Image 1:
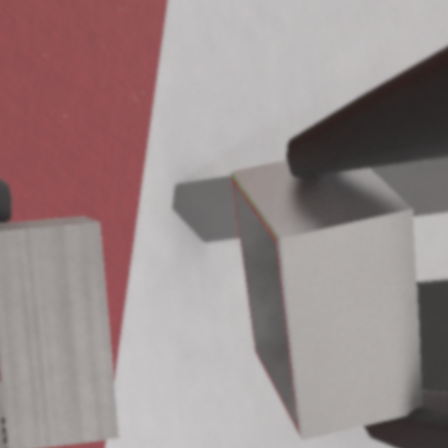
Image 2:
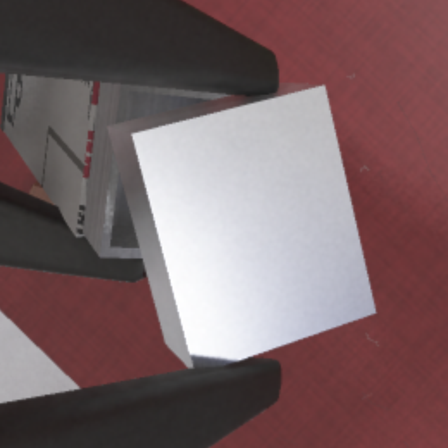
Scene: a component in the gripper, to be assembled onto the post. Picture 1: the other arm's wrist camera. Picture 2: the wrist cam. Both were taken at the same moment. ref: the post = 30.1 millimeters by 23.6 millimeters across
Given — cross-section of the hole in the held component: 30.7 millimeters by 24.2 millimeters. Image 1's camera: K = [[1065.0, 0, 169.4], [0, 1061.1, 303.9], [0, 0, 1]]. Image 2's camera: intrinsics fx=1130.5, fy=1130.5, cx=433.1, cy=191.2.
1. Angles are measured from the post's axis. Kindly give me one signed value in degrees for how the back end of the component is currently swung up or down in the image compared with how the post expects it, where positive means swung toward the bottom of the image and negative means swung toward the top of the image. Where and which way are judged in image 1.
-6.9°

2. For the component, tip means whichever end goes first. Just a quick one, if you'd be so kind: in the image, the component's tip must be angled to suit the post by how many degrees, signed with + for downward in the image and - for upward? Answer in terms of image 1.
-6.9°

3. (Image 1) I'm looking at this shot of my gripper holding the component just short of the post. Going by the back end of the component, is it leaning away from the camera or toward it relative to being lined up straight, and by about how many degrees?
Toward the camera, 4.0°

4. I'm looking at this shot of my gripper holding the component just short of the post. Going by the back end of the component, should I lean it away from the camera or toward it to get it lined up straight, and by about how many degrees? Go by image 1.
Away from the camera, 4.0°
